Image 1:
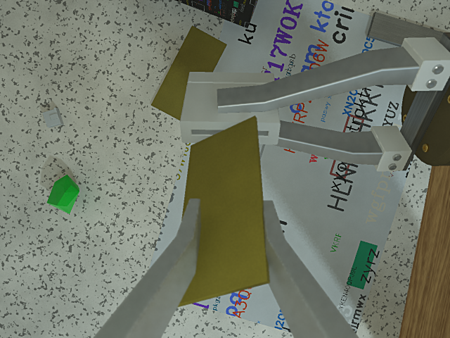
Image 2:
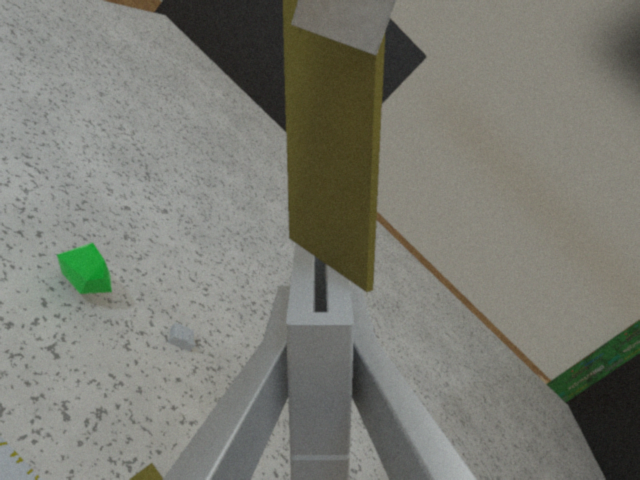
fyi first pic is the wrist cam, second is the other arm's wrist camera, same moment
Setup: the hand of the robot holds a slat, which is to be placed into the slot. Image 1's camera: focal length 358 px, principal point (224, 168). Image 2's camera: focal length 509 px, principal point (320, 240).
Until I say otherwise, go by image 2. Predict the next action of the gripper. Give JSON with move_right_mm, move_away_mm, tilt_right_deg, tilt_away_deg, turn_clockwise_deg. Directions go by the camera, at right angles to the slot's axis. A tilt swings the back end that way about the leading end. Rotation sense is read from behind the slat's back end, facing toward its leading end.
{"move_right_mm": -1.8, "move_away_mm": -3.8, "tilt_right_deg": 0, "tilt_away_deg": 1, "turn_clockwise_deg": 31}
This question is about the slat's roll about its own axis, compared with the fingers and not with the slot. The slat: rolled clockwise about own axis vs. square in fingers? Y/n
No
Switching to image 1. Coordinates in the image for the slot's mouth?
(229, 133)
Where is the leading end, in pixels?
(222, 132)
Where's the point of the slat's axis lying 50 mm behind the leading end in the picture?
(220, 205)
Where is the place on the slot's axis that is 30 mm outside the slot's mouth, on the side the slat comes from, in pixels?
(228, 173)
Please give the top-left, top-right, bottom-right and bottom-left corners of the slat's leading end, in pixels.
(190, 145), (255, 115), (256, 118), (192, 147)
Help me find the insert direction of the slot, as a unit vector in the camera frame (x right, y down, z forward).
[0.03, -0.71, 0.71]
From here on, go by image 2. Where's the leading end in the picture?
(326, 262)
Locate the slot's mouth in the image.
(319, 272)
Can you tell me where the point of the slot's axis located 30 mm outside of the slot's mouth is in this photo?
(319, 163)
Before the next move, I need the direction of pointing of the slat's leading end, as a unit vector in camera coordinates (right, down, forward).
[0.00, 0.92, 0.39]
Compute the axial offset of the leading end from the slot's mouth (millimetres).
1.4 mm
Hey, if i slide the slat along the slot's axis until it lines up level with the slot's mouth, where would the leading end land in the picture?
(326, 266)
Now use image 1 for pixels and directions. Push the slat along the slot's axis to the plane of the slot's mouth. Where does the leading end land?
(222, 130)
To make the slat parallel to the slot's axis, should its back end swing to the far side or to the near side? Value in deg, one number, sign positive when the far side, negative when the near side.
0.0
